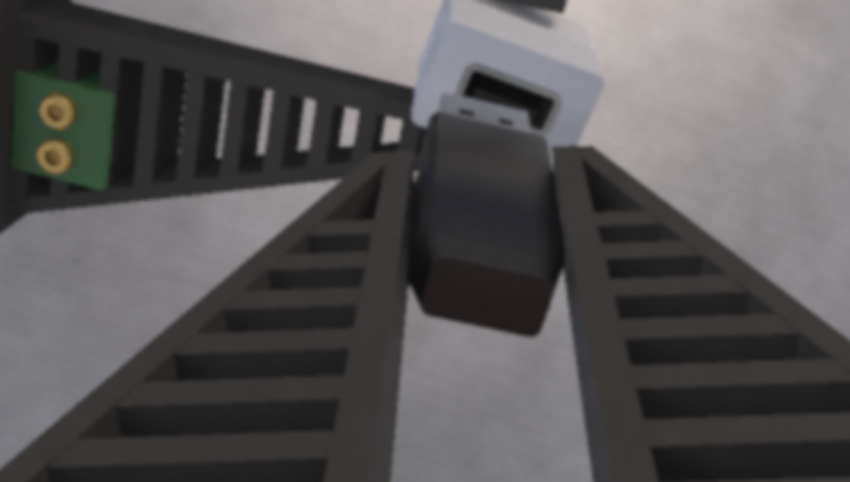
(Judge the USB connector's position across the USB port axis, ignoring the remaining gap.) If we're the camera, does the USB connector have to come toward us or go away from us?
away from us
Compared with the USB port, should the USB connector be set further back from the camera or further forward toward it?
Further back
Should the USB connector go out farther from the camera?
Yes
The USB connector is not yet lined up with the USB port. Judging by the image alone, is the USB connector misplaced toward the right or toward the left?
Toward the left
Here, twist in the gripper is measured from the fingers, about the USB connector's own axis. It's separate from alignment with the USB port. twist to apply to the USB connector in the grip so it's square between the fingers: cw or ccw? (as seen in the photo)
ccw
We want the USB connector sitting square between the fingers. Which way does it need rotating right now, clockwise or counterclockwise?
It needs rotating counterclockwise, by 16°.
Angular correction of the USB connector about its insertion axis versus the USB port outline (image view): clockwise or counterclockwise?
clockwise
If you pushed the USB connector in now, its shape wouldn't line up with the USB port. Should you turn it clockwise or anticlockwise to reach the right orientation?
Turn it clockwise.
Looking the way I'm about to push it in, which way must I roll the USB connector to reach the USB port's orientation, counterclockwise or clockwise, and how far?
Clockwise, 7°.
